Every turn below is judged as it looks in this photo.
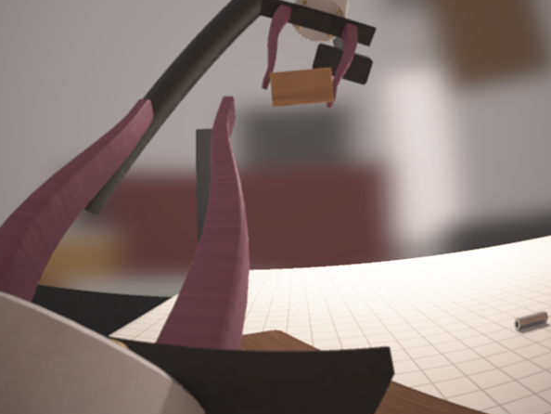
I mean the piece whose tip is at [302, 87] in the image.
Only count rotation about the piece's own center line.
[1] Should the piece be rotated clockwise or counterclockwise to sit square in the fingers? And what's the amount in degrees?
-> clockwise, 21°
